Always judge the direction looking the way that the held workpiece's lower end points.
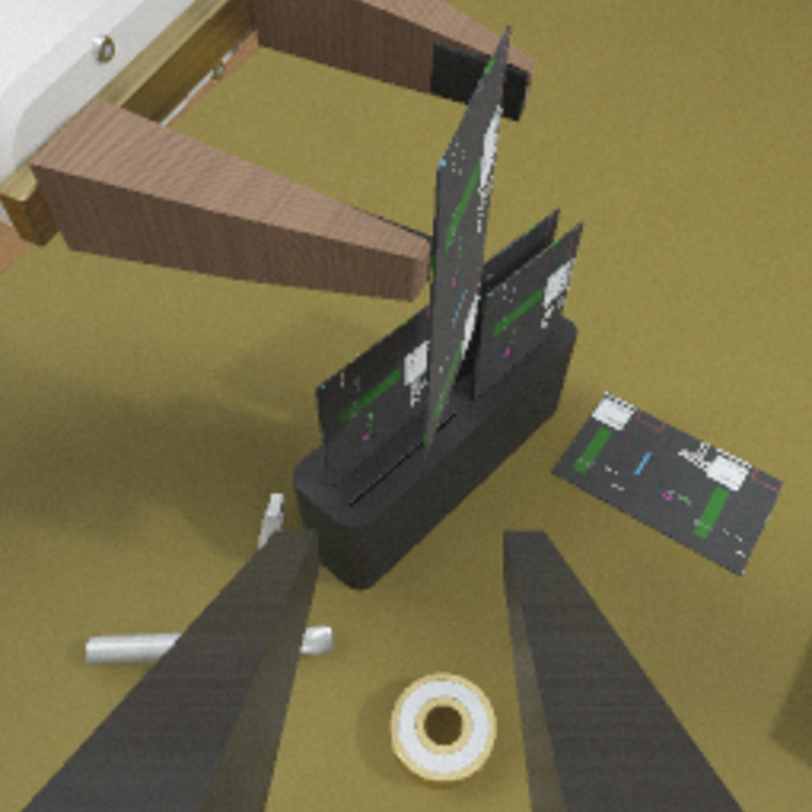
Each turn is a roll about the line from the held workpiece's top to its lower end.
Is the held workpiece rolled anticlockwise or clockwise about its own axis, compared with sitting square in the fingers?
Anticlockwise

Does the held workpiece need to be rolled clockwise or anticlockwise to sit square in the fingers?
Clockwise
